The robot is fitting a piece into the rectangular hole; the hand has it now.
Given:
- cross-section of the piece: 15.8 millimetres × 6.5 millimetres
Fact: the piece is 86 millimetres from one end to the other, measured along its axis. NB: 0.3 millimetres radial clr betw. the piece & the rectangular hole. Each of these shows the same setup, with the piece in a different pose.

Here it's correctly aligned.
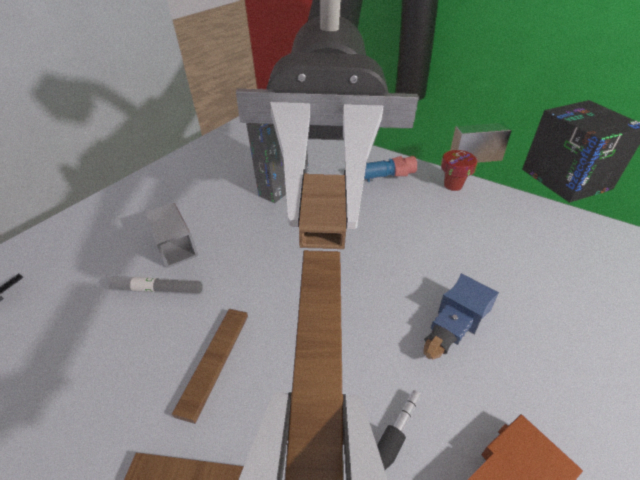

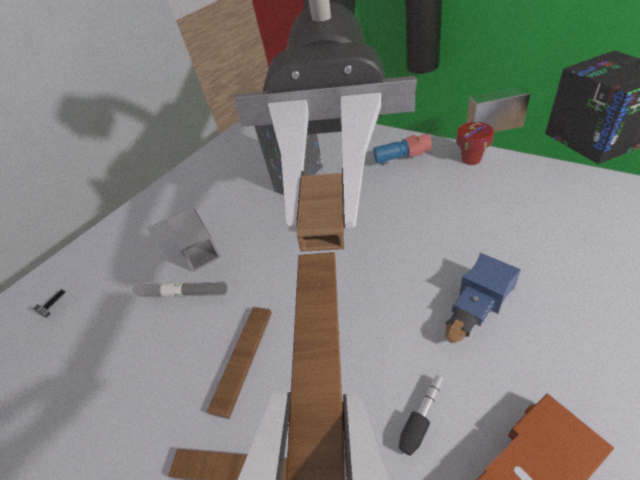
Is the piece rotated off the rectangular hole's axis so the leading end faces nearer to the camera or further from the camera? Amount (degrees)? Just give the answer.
5° further
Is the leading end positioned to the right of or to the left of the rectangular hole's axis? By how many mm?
1 mm left
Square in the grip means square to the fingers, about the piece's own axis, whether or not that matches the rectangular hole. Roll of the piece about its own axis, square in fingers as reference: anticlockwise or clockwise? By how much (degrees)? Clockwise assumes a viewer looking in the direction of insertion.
7° anticlockwise
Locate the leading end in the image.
[317, 258]
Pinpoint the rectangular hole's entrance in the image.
[320, 242]
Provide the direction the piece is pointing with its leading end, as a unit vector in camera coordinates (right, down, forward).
[0.00, -0.67, 0.74]
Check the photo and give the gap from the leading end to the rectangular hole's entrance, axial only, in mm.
11

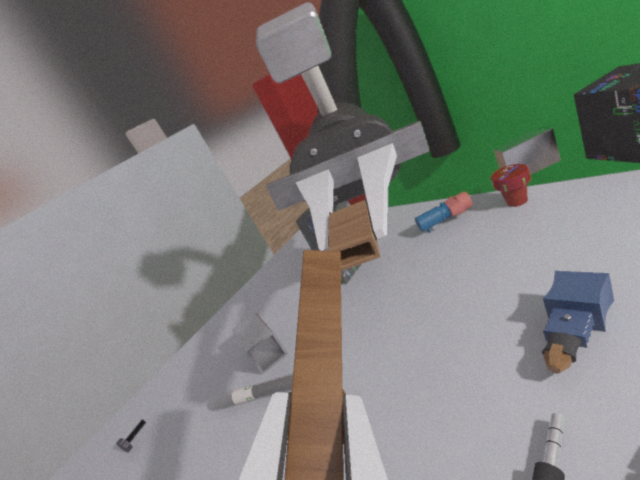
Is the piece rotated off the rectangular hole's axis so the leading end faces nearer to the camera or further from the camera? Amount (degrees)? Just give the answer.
16° nearer
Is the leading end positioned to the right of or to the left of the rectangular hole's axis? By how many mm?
14 mm left
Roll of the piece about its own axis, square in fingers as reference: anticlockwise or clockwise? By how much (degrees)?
0°
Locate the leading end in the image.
[321, 256]
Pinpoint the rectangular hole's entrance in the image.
[354, 254]
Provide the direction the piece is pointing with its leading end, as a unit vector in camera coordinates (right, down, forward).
[0.03, -0.69, 0.72]
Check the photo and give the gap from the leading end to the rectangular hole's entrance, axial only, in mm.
7

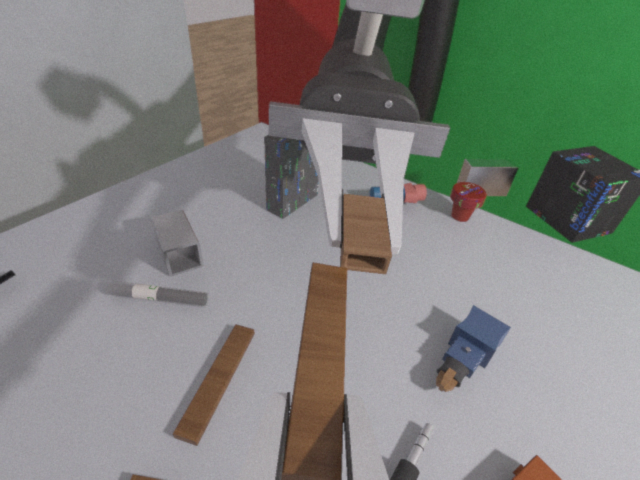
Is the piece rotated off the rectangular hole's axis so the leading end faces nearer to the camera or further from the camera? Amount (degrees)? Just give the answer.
5° further
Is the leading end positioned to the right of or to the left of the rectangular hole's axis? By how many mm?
16 mm left
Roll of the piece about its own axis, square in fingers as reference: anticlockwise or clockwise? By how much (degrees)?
8° clockwise
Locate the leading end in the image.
[328, 270]
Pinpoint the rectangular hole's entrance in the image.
[365, 263]
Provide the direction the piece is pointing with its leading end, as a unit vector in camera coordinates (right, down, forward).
[0.07, -0.58, 0.81]
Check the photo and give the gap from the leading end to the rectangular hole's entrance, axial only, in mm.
1

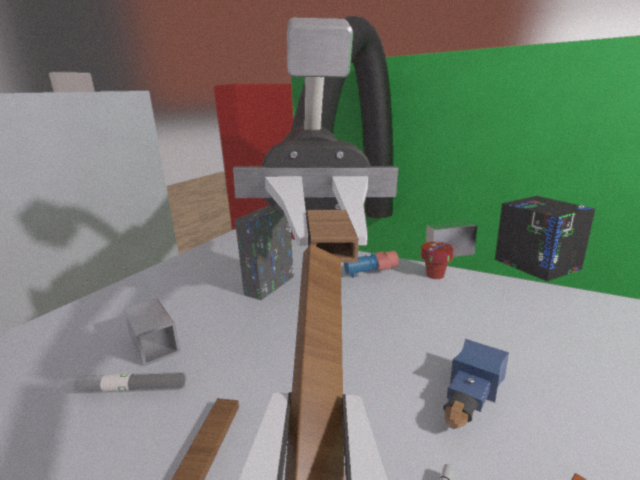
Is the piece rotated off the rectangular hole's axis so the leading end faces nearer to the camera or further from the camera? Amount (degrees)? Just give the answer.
21° nearer
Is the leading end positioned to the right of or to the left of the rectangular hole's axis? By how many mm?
6 mm left
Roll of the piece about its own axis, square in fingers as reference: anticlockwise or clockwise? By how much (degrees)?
32° clockwise
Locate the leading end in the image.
[322, 256]
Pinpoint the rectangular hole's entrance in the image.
[334, 251]
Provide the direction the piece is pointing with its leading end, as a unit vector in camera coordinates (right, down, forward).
[0.03, -0.69, 0.72]
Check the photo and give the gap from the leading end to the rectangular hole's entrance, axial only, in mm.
5

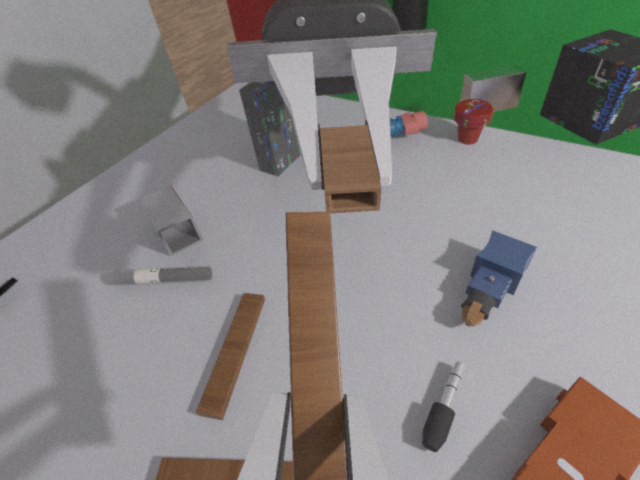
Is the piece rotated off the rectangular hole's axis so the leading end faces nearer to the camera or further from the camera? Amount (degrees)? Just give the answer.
26° nearer
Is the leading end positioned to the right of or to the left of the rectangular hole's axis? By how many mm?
17 mm left
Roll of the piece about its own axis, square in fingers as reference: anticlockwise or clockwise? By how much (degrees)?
6° clockwise
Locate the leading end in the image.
[307, 215]
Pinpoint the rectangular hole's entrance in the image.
[353, 201]
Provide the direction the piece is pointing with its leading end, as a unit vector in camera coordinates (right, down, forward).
[-0.05, -0.95, 0.29]
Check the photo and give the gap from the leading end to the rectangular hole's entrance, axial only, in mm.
8

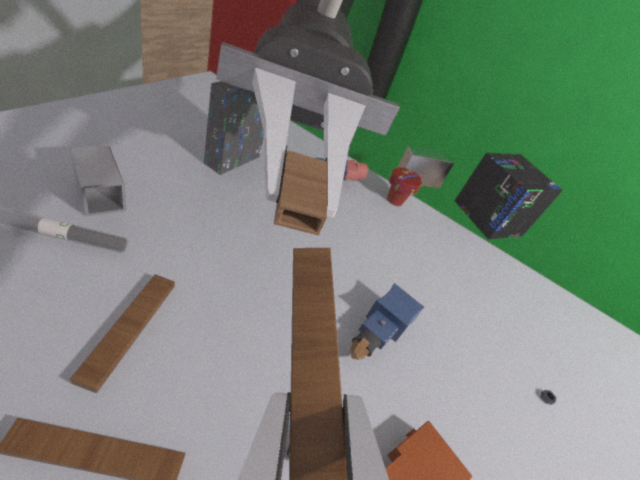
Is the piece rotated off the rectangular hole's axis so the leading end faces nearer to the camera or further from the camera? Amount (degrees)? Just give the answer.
1° nearer
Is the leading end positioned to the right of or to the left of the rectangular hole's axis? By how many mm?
6 mm right
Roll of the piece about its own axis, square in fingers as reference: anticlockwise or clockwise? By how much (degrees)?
1° anticlockwise
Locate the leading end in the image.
[311, 252]
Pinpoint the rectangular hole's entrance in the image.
[300, 220]
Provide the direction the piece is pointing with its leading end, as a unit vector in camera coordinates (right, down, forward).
[-0.04, -0.71, 0.70]
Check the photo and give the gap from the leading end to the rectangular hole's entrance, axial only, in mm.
11

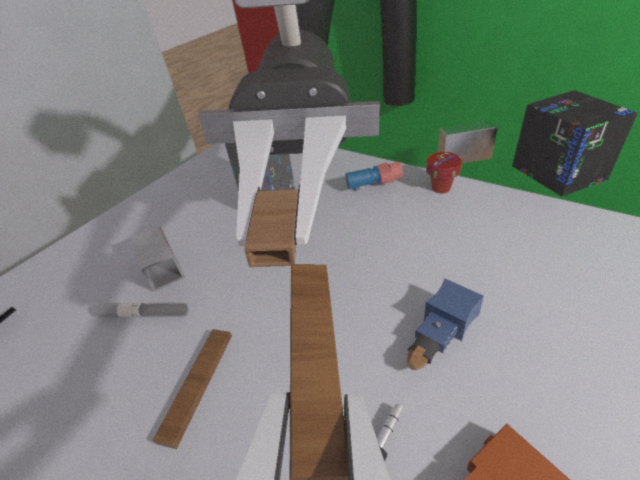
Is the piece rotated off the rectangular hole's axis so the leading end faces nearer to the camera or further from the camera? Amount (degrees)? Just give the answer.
7° further
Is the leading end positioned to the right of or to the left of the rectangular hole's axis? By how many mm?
17 mm right
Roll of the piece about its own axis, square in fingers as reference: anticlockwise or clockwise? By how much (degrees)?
3° clockwise
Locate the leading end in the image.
[308, 269]
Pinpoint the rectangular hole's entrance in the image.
[269, 257]
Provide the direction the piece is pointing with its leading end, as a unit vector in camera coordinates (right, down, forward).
[-0.06, -0.59, 0.81]
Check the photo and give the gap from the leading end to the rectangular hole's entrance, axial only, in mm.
3
